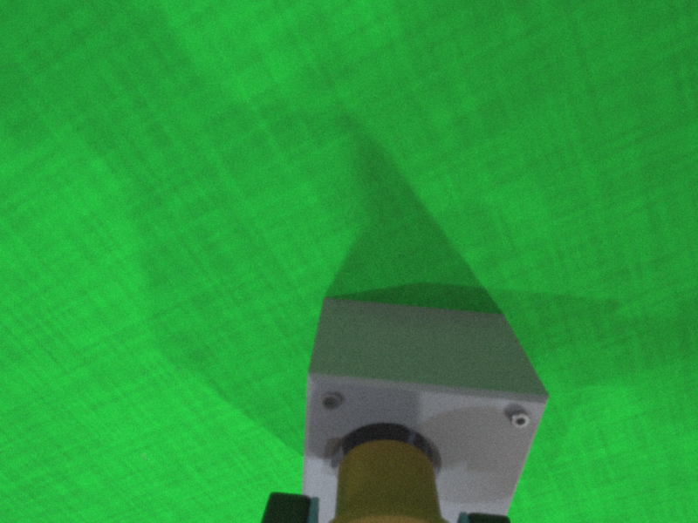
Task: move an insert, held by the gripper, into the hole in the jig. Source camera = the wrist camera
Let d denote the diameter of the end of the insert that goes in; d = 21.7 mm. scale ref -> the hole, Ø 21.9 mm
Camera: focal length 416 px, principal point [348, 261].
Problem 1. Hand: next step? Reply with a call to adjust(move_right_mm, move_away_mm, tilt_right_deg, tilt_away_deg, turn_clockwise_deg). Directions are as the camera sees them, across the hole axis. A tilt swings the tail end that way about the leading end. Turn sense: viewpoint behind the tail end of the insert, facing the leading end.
adjust(0.1, 0.0, 0, 0, 0)
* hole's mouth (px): [385, 463]
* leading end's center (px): [385, 475]
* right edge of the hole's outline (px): [433, 463]
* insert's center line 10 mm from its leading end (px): [387, 518]
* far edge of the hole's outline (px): [386, 496]
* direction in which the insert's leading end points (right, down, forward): [0.04, -0.40, 0.91]
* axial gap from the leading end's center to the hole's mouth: 3.1 mm
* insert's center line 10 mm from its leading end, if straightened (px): [387, 518]
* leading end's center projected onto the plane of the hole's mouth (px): [385, 463]
